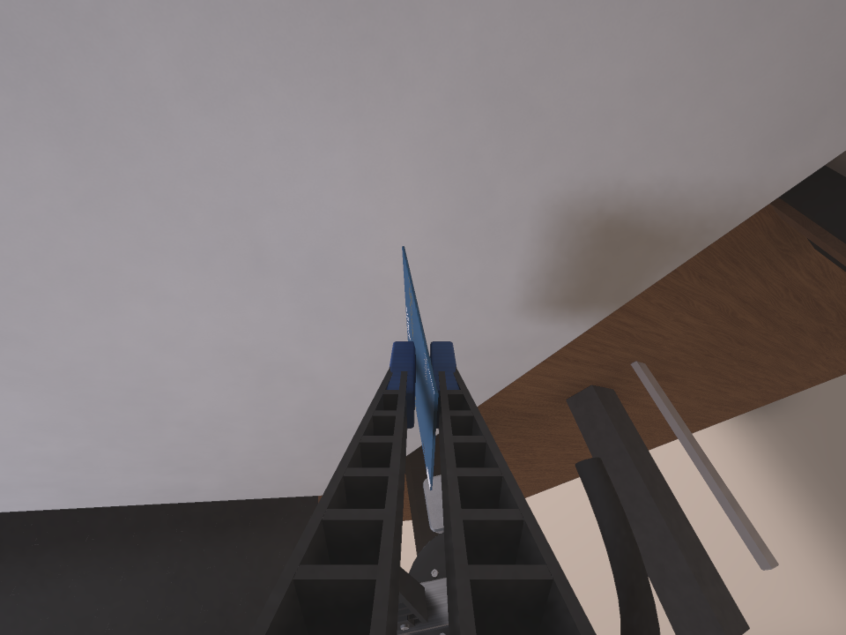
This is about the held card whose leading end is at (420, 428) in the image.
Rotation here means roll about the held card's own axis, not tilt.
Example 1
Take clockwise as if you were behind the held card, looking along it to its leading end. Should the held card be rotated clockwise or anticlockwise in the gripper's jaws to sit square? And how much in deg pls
10.2° clockwise

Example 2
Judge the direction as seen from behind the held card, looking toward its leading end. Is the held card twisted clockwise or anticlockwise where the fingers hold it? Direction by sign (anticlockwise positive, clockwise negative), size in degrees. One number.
10.2

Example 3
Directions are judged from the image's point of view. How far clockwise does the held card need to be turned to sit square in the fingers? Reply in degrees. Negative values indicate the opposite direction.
10.2

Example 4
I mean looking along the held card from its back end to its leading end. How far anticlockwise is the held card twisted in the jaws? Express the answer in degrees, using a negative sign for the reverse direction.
10.2

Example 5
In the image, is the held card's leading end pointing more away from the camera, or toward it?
away
